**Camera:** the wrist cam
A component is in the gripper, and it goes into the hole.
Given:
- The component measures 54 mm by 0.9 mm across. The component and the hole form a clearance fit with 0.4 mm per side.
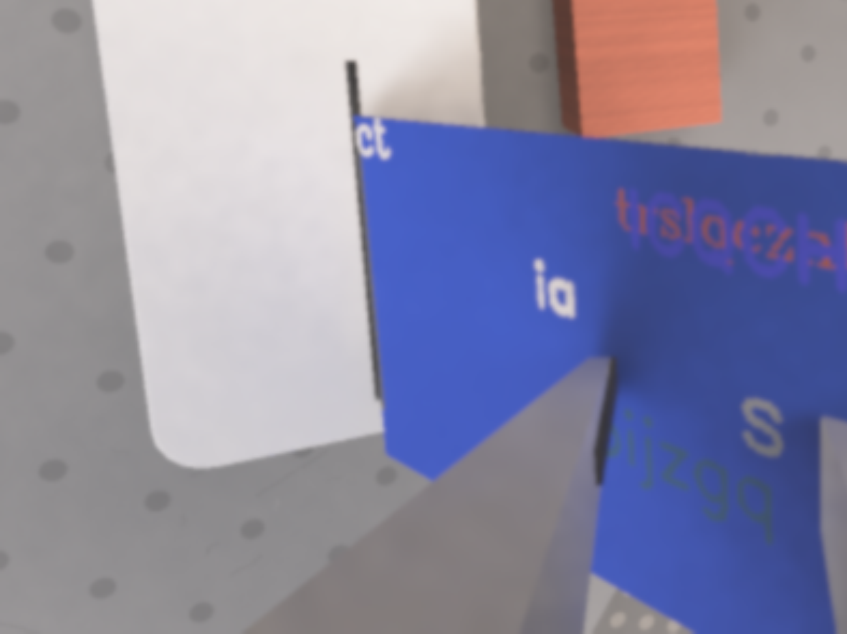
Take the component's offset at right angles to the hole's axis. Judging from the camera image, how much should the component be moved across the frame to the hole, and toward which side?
0.9 mm toward the left

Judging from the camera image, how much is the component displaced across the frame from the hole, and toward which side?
0.9 mm toward the right

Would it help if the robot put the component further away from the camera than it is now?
No

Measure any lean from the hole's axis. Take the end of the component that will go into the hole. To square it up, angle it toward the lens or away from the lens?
Toward the lens

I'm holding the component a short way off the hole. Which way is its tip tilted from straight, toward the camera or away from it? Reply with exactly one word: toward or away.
away

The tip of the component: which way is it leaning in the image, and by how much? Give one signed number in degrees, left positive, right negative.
29.7°
